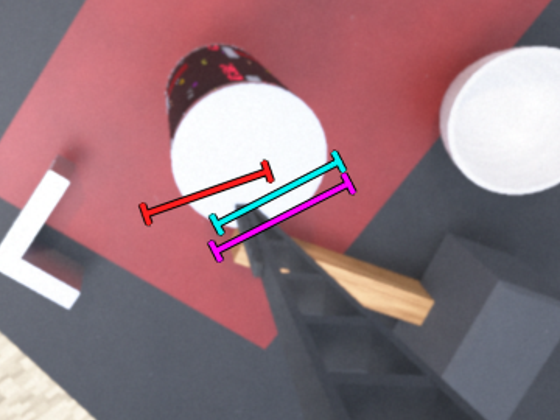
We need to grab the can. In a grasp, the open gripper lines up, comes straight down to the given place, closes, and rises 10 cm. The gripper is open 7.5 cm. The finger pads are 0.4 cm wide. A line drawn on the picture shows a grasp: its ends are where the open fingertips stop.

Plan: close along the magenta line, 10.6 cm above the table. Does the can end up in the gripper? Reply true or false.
false
